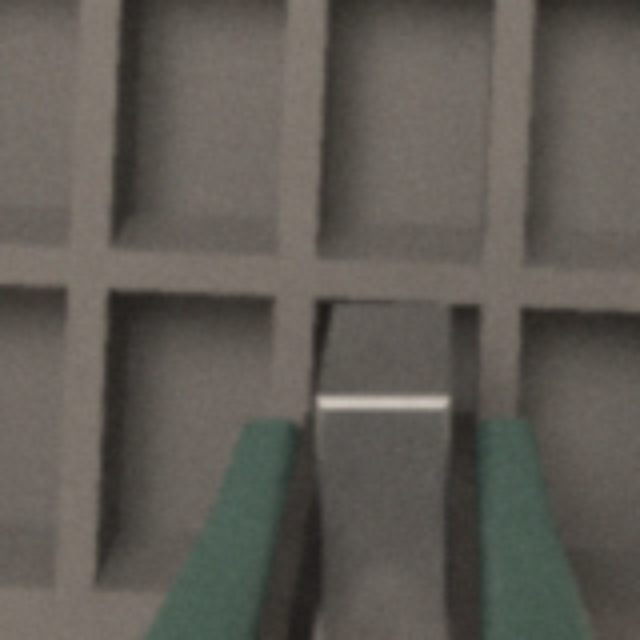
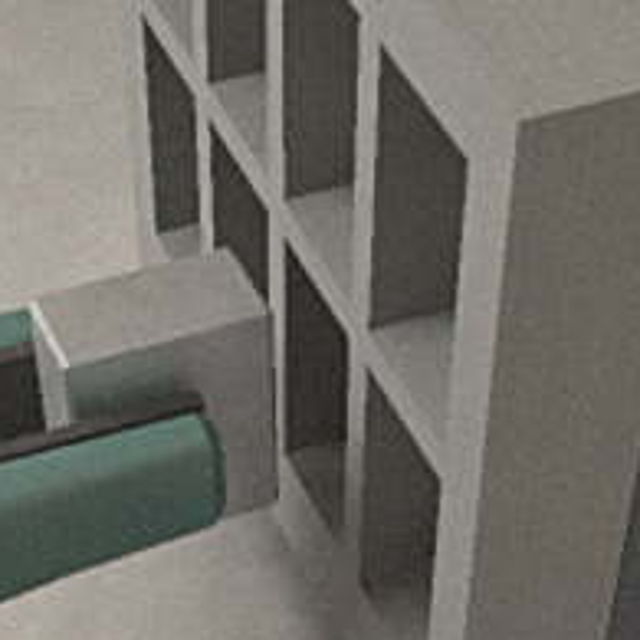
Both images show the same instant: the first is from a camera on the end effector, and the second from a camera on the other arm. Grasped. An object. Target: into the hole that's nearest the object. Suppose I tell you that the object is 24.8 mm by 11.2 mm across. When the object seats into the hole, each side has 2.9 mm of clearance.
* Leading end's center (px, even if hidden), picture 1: (393, 429)
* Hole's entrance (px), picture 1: (391, 452)
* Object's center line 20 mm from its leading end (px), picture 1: (383, 543)
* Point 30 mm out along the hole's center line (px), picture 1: (376, 633)
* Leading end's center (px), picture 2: (257, 378)
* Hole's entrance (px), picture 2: (314, 400)
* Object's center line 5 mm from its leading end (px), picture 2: (211, 391)
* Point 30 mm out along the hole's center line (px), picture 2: (39, 477)
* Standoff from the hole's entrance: 0.64 cm
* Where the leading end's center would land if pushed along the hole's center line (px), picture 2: (315, 362)
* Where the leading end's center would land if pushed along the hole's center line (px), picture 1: (395, 399)
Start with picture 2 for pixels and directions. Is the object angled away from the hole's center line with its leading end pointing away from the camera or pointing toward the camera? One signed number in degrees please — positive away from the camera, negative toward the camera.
0
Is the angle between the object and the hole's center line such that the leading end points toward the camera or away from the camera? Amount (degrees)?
0°
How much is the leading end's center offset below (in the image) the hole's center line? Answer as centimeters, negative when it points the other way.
-0.37
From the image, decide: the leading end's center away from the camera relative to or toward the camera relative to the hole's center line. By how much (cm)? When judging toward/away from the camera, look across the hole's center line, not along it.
Toward, 0.39 cm
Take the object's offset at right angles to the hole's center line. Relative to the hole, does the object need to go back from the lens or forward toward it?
Back from the lens, 3.9 mm.
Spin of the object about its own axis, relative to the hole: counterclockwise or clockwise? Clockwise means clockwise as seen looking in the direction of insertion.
Counterclockwise
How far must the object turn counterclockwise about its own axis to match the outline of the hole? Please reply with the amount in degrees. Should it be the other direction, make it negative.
-2
